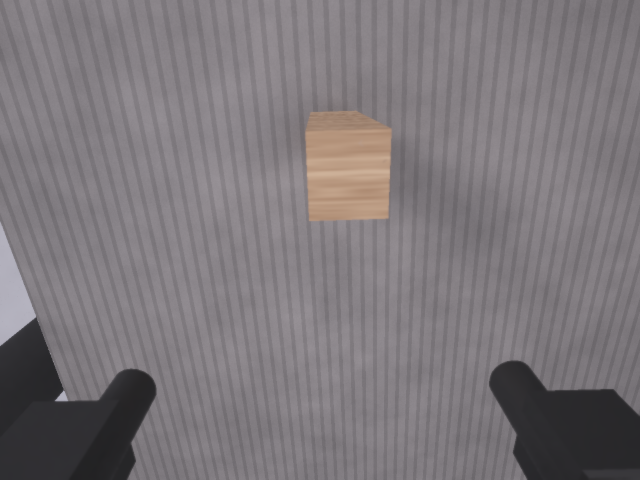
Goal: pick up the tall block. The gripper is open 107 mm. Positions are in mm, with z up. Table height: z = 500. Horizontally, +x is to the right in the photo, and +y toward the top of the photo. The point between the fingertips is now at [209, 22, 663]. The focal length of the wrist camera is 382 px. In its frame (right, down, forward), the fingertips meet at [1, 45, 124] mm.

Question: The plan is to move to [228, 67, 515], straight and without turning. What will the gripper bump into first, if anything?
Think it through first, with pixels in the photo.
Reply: Path of the gripper's tip: [322, 379] to [349, 161]
Height above the table: 163 mm to 15 mm
After 93 mm, the body of the gripper hits the tall block at [309, 219].
Answer: The tall block
